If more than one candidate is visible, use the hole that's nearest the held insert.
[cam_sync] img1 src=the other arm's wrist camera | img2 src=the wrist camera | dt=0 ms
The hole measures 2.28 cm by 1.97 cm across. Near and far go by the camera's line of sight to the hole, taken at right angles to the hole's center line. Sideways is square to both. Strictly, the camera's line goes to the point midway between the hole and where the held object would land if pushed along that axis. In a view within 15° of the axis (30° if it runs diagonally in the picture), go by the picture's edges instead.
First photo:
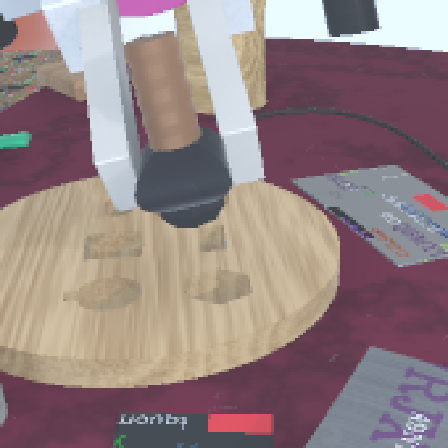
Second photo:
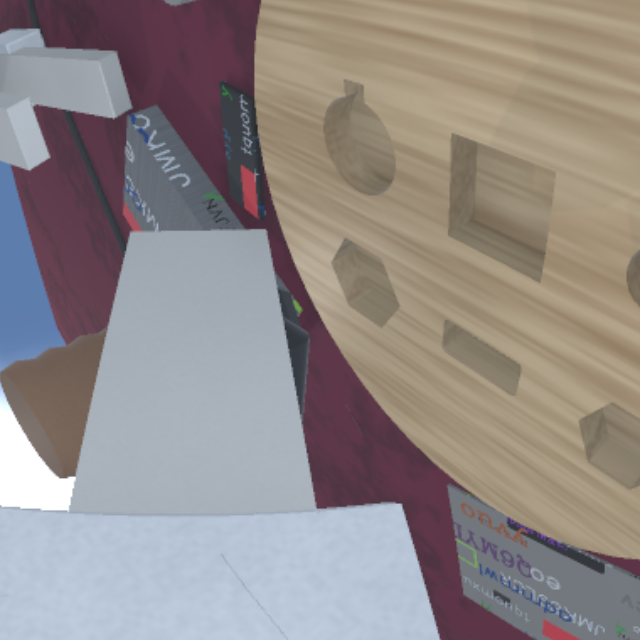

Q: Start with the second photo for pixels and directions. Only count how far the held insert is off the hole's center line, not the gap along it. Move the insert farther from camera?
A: Yes
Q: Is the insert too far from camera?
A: No
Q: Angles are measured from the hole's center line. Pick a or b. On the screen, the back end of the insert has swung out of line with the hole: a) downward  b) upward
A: b
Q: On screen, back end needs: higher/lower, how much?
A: Lower, 2°
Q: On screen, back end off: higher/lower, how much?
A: Higher, 2°
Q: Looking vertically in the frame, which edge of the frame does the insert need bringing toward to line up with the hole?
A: The bottom edge
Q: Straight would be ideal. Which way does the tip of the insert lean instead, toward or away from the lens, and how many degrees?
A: Away from the lens, 12°
